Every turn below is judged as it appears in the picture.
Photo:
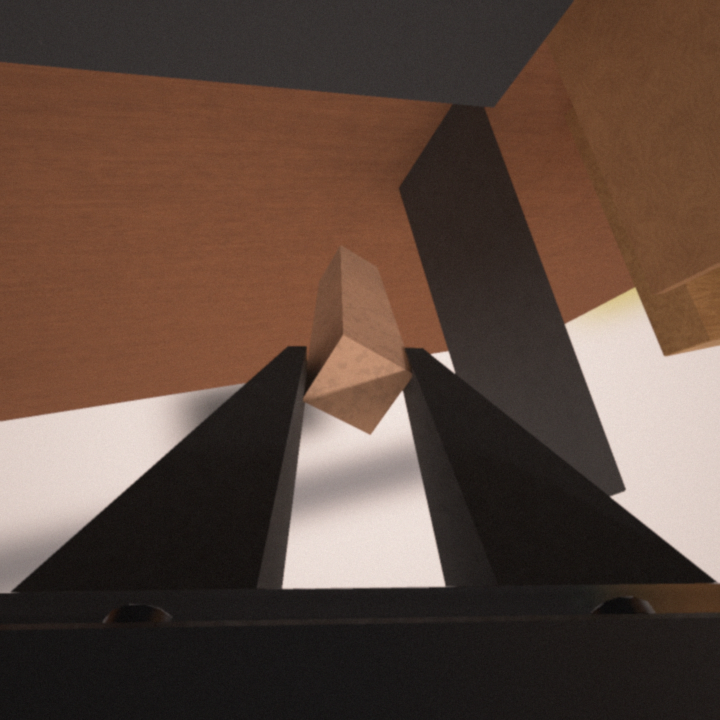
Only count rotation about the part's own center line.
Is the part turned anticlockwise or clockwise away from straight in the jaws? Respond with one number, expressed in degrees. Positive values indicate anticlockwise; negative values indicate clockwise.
-30
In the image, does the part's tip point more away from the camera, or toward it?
away
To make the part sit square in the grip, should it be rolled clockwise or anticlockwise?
anticlockwise
